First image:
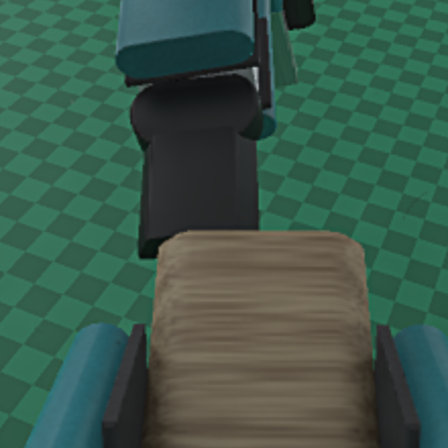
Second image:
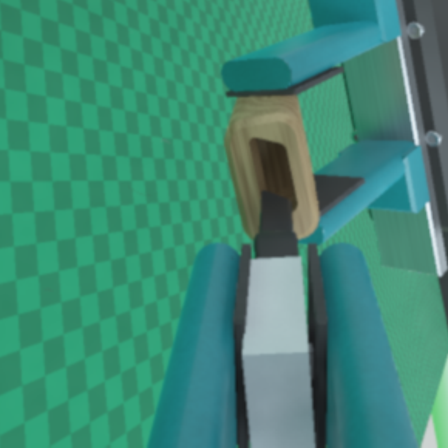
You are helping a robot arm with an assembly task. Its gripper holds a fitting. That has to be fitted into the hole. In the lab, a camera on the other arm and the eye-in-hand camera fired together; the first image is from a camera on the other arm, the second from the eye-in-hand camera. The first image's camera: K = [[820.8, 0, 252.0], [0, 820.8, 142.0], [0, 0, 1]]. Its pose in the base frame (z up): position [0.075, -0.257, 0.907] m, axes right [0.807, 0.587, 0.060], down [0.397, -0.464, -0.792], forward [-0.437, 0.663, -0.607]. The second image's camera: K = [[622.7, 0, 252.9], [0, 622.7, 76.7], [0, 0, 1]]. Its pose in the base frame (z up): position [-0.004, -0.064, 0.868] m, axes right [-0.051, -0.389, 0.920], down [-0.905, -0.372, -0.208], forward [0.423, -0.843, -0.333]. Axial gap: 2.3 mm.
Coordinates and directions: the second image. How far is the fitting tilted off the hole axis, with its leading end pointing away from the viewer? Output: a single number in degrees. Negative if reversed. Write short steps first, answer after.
Leading end at x=278, y=229
50 mm back along its center line: x=280, y=397
If it were straight, that would be at x=278, y=386
The difference has a component of 11.5 px away from the viewer
At about 6.7 px/mm, that's 11.5 / 6.7 = 1.7 mm
Its tail end leans asin(1.7 / 50) = 2° that way, so its leading end points toward the viewer
Answer: -2
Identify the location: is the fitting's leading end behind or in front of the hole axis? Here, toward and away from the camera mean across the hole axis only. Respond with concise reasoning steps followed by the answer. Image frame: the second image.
The second image: leading end at x=278, y=229, hole at x=275, y=179
The first image: leading end at x=194, y=244, hole at x=264, y=254
Let g be the gap along the axis, d the offset away from the second image's camera, and s the offset to the right in the second image
s ≈ 0.9 mm
In the second image it looks 10.3 mm out along the axis: 0.34 g + 0.94 d - 0.01 s = 10.3
In the first image it looks 1.4 mm out along the axis: 0.86 g - 0.1 d + 0.49 s = 1.4
Solving: g = 2.3 mm, d = 10.1 mm
Answer: behind
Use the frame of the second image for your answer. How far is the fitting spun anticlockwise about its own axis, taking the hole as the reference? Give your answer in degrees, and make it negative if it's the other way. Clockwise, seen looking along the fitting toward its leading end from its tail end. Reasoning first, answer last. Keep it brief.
Across its leading end, its midline runs from x=264, y=229 to x=292, y=228
Matched to the hole, that would run from x=265, y=231 to x=292, y=226
So it's rolled about 7° clockwise
Answer: -7
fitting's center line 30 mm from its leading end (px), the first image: x=197, y=91
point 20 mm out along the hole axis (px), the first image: x=264, y=144
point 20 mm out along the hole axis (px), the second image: x=274, y=217
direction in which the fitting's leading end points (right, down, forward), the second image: [0.04, -0.21, 0.98]
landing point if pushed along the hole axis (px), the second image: x=278, y=224
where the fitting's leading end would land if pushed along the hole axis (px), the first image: x=194, y=258
